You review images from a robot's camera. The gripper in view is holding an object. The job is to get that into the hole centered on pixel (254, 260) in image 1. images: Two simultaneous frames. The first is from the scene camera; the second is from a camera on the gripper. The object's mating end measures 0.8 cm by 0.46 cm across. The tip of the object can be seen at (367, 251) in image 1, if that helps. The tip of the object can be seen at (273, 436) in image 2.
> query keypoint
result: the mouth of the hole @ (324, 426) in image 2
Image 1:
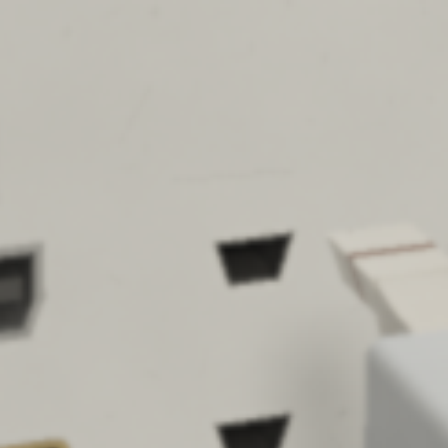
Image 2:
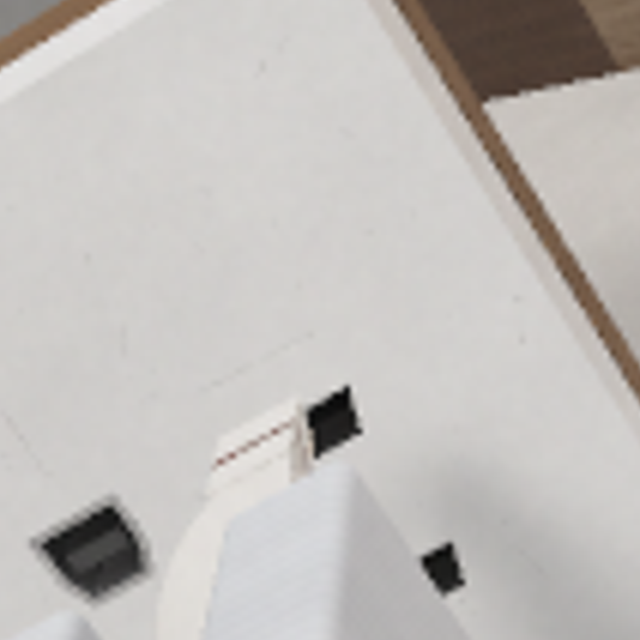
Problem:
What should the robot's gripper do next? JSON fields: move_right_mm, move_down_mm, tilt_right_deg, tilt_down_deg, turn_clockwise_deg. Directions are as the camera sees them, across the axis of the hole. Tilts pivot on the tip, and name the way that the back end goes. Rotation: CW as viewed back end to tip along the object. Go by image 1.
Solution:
{"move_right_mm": -2.1, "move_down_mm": 10.5, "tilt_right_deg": 1, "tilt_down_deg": 2, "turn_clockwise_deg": 0}
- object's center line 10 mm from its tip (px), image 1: (407, 291)
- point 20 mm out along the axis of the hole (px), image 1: (326, 341)
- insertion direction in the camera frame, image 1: [-0.33, -0.42, 0.85]
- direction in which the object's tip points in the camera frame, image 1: [-0.31, -0.39, 0.86]
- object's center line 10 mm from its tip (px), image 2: (264, 486)
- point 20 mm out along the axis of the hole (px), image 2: (320, 518)
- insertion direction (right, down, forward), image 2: [-0.02, -0.39, 0.92]
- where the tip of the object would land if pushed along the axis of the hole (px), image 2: (284, 329)
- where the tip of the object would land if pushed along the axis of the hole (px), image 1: (274, 156)
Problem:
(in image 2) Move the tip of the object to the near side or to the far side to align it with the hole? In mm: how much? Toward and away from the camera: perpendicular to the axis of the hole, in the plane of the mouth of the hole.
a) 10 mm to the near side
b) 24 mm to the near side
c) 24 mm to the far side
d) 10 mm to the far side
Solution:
d
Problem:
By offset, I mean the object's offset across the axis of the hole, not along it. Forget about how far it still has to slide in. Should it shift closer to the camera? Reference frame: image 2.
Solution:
No
